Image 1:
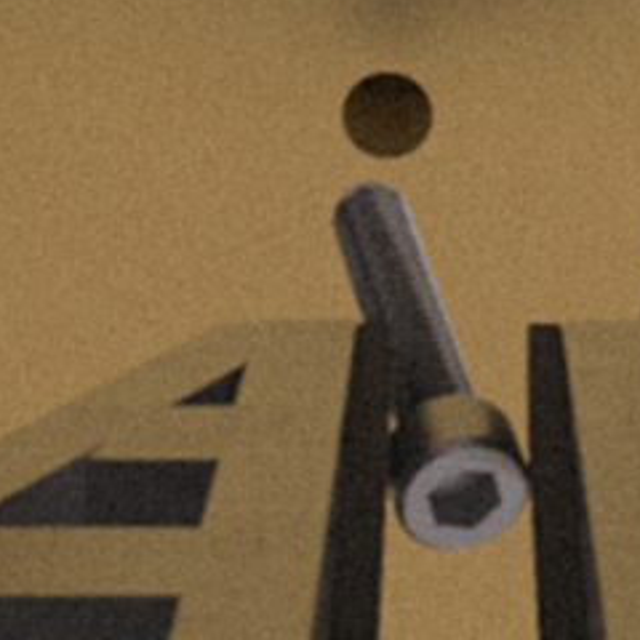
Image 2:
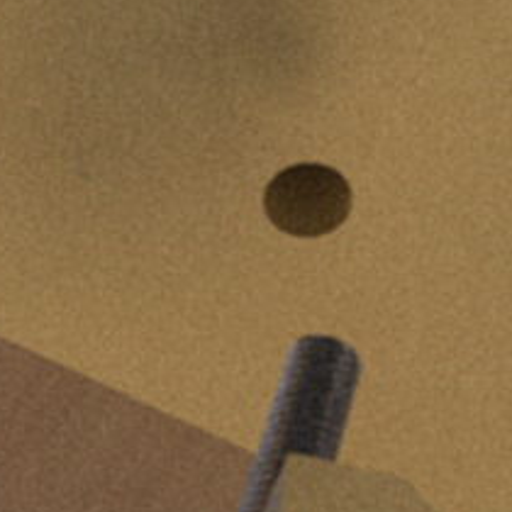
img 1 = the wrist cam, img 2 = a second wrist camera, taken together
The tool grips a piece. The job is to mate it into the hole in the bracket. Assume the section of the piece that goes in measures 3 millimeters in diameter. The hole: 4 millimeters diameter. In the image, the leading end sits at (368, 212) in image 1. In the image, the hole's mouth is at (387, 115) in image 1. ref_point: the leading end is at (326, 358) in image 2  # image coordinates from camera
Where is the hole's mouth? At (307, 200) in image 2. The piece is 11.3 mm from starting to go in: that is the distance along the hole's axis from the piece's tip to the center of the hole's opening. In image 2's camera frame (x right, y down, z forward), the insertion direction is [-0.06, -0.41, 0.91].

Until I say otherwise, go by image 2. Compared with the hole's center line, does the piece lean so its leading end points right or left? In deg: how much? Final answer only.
15° right
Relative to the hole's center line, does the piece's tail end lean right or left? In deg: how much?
15° left
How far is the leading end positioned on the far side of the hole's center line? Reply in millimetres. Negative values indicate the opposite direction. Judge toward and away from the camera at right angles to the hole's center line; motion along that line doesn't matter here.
-0.3
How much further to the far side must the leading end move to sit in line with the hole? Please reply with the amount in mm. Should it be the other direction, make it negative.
0.3
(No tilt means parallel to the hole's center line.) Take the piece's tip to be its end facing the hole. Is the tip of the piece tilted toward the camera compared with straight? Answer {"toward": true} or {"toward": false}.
{"toward": true}
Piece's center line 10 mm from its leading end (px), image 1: (422, 373)
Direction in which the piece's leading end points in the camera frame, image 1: [-0.22, -0.36, 0.91]
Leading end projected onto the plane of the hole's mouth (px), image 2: (316, 193)
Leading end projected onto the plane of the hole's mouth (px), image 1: (377, 109)
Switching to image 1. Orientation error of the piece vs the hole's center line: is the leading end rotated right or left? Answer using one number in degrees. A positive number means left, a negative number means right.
14
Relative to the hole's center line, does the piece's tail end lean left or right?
Right
